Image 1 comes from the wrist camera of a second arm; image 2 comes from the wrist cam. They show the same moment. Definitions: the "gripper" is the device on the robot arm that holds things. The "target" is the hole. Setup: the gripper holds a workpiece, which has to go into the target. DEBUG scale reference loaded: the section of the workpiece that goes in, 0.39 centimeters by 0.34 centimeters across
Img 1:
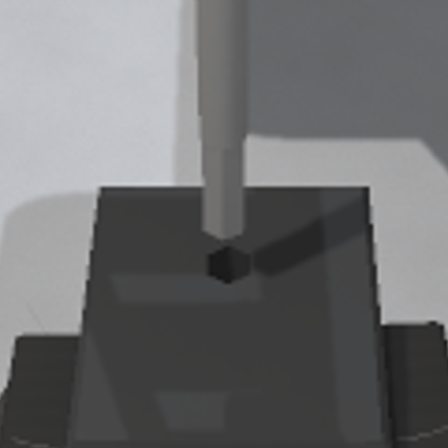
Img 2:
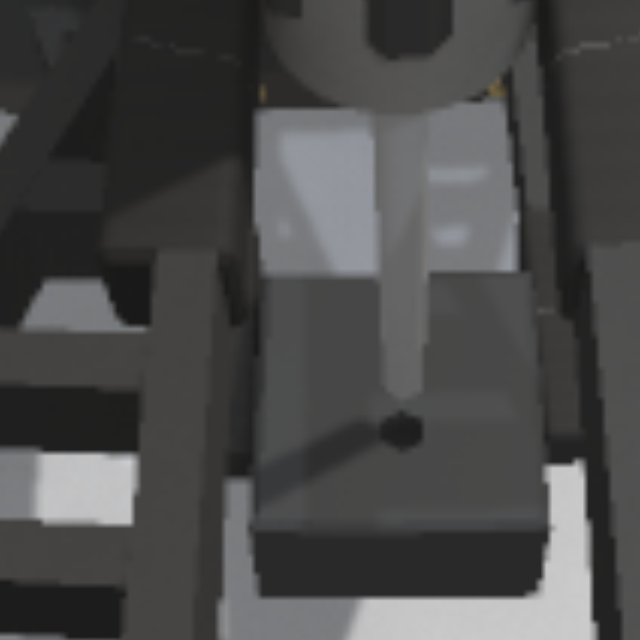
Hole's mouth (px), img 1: (228, 264)
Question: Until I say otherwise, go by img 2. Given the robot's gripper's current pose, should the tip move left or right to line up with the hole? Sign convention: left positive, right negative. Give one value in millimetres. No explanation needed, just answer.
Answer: +0.1
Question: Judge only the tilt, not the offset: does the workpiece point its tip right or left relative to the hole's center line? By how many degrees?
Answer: 1° right
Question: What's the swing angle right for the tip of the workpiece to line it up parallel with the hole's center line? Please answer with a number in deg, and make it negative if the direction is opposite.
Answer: -1
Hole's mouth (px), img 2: (402, 431)
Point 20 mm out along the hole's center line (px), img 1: (221, 108)
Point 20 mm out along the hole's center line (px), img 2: (404, 314)
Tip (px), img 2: (404, 382)
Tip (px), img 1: (224, 226)
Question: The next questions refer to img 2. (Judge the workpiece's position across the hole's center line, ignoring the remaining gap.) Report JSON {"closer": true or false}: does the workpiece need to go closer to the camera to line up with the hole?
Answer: {"closer": true}
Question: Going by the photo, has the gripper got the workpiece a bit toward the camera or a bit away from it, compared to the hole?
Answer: A bit away from the camera, 1.2 mm.
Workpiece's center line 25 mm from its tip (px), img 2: (402, 255)
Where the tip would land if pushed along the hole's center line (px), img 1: (226, 274)
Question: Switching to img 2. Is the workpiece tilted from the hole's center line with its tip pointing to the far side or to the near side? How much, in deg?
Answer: 8° to the far side
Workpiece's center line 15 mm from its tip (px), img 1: (222, 83)
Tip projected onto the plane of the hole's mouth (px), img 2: (403, 420)
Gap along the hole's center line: 7.0 mm
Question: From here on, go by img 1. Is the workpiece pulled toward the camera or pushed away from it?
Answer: pulled
